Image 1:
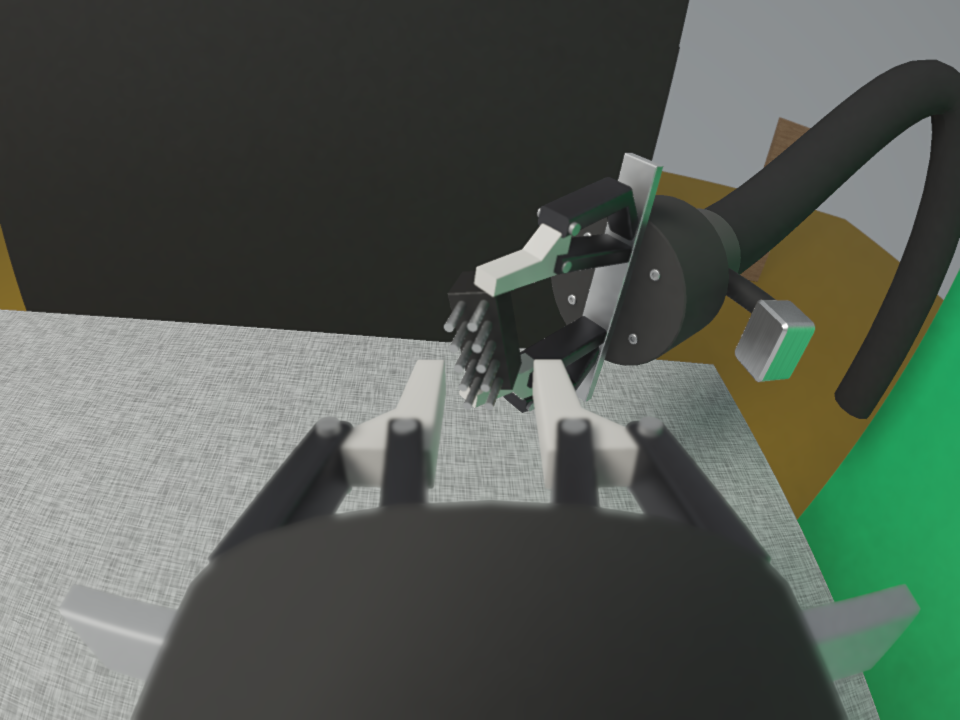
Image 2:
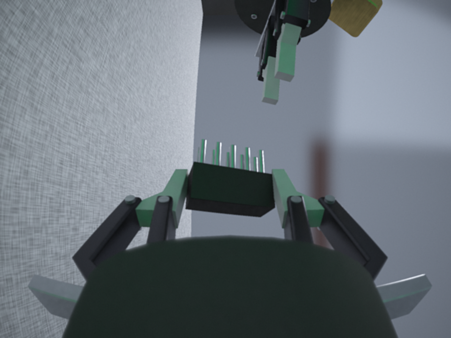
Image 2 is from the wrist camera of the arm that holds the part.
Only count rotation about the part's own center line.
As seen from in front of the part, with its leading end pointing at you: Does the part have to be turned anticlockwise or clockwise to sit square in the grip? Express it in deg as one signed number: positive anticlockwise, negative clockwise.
-18
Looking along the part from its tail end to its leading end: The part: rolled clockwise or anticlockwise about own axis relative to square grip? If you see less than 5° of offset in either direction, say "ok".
Clockwise
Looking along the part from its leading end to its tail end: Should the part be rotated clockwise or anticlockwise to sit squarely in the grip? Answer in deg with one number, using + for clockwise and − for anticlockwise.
+18
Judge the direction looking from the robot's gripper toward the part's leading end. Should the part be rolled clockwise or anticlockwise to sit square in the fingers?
Anticlockwise
